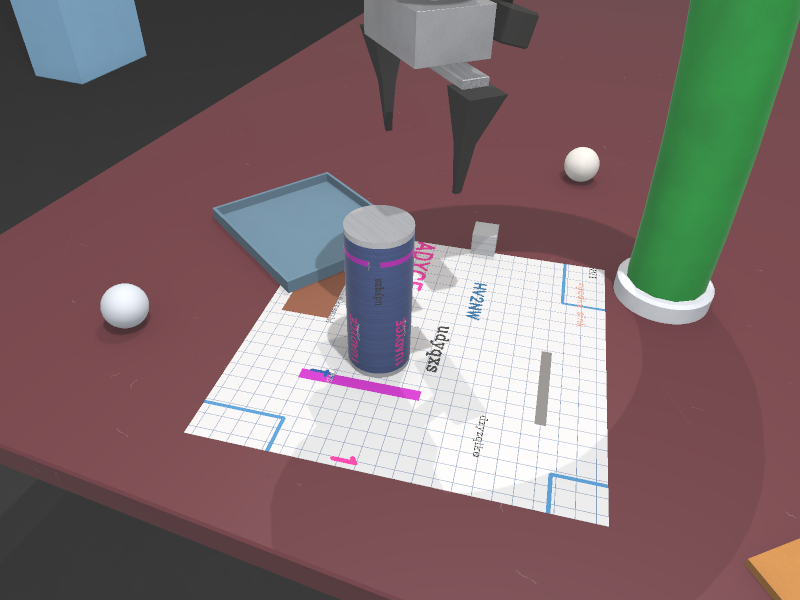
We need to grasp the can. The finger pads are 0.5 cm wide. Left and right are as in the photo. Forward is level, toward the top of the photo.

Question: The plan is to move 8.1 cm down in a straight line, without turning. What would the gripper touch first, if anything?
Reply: Nothing
